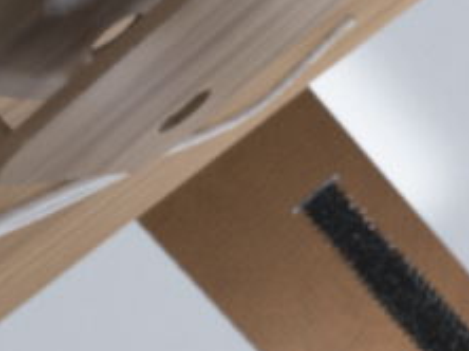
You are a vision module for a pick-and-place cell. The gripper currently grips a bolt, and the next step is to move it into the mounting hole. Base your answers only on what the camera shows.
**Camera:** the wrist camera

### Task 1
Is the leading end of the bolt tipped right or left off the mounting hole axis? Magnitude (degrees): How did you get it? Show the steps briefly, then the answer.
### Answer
Leading end at (313, 192)
30 mm back along its center line: (412, 303)
If it were straight, that would be at (411, 304)
The difference has a component of 1.1 px right
At about 4.88 px/mm, that's 1.1 / 4.88 = 0.2 mm
Its rear end leans asin(0.2 / 30) = 0° that way
Answer: 0 degrees

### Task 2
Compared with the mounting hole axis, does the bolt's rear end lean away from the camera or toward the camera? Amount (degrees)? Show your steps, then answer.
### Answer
If it were straight, the bolt would be seen about 88° from end-on
It's seen about 88° from end-on
Its rear end leans 88 - 88 = 0°
Answer: 0 degrees

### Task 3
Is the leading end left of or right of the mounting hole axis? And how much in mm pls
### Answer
8.4 mm right

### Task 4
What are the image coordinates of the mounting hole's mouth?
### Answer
(185, 111)

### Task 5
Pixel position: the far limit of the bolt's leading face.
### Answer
(313, 193)

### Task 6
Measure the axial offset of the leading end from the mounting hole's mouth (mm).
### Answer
27.8

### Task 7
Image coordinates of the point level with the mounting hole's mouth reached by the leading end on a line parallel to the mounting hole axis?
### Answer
(218, 83)
